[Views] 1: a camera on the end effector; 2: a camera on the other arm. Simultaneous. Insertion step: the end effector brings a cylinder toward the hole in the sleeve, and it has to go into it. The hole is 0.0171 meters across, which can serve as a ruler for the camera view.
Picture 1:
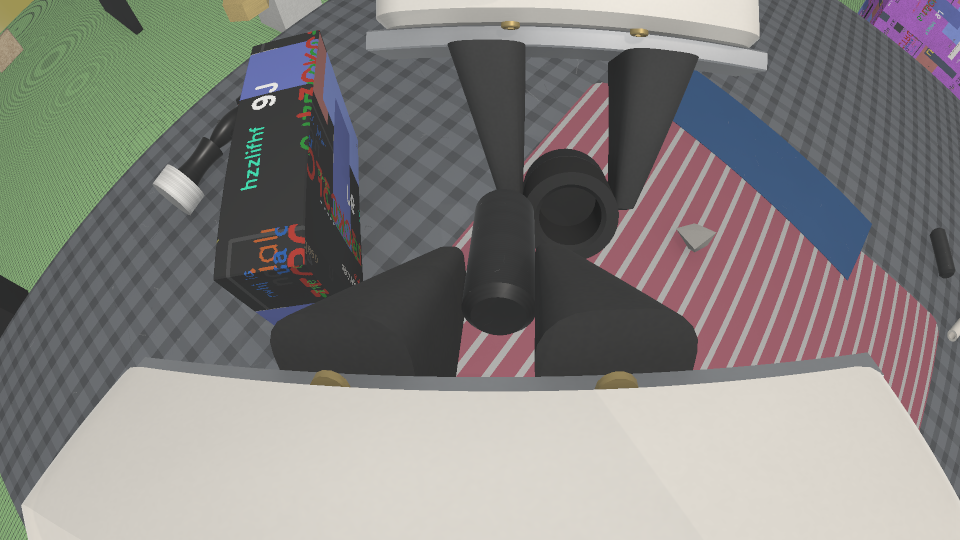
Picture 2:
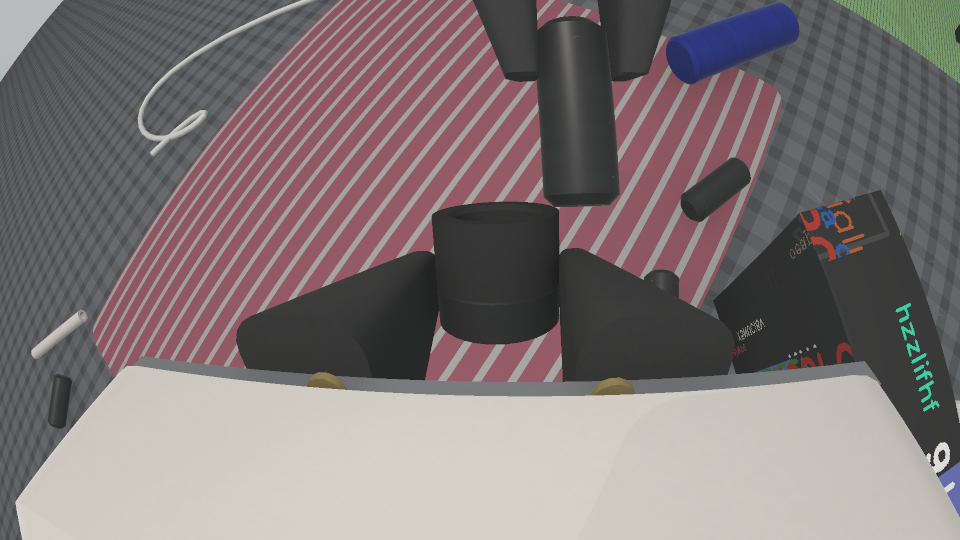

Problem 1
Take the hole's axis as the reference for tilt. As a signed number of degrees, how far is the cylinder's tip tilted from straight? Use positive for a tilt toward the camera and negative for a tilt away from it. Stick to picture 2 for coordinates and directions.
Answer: +12°
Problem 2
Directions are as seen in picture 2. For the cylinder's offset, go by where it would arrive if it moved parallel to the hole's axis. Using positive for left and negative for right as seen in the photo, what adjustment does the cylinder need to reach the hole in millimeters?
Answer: +17.7 mm
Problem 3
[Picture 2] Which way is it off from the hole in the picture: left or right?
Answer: Right
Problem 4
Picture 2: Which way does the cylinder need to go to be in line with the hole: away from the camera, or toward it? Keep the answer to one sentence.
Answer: It needs to go away from the camera.
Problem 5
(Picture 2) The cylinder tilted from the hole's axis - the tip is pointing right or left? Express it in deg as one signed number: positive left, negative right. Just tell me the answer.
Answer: -1
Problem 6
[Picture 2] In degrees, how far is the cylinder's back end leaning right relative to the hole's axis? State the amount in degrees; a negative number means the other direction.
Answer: -1
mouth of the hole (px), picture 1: (570,218)
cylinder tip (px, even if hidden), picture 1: (504,209)
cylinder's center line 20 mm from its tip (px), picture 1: (502,258)
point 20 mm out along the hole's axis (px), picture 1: (577,253)
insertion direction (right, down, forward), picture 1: [0.10, -0.50, 0.86]
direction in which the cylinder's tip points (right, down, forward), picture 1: [0.07, -0.66, 0.74]
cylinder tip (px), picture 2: (582,205)
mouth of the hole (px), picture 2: (495,211)
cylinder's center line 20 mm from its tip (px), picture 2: (576,107)
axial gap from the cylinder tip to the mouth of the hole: 1.3 mm
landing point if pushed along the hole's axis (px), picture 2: (582,212)
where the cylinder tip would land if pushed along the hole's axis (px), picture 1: (504,207)
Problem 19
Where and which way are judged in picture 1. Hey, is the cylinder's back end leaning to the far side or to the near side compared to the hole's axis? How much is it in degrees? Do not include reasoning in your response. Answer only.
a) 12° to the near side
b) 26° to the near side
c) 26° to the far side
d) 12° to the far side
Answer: d
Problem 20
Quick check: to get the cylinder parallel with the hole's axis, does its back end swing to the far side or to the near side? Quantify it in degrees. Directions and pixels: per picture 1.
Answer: 12° to the near side
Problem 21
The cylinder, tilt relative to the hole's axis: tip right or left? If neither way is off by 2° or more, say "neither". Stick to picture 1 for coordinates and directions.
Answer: neither
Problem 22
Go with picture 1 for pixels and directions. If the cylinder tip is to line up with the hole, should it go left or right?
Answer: right
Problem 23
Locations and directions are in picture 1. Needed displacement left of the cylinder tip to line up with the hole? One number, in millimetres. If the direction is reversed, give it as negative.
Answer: -17.4
